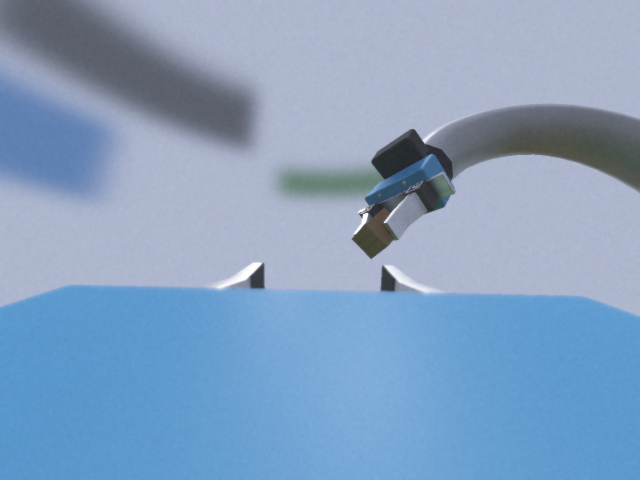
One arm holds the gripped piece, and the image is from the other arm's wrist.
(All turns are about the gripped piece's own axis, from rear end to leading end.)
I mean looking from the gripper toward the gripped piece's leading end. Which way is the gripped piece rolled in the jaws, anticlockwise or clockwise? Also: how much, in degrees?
Clockwise, 18.0°
